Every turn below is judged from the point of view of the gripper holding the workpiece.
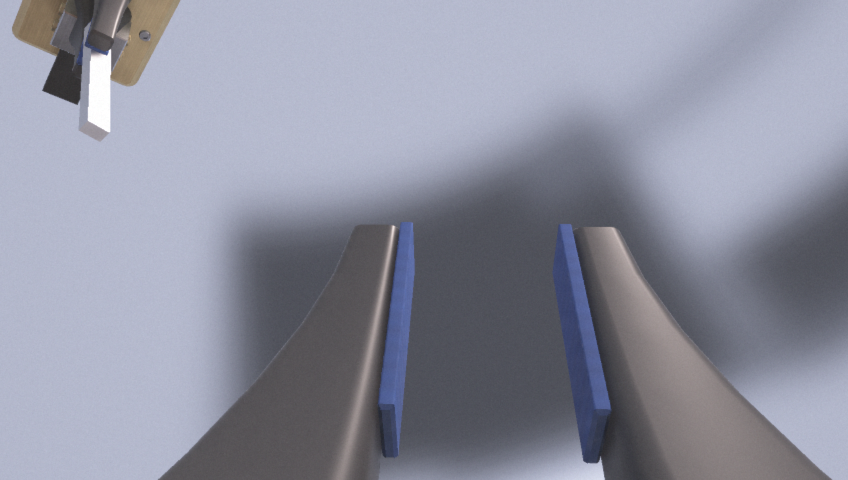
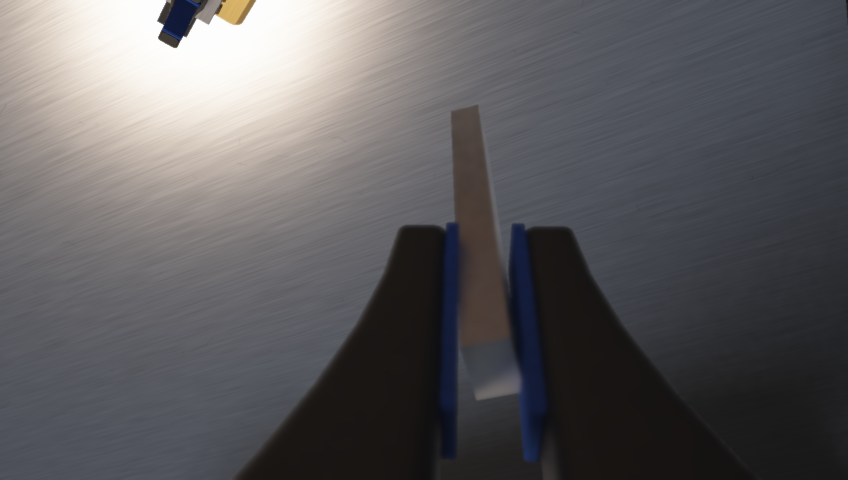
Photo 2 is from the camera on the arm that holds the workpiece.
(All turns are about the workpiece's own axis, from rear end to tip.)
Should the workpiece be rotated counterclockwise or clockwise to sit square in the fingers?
Clockwise

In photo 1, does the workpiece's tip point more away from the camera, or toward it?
Toward
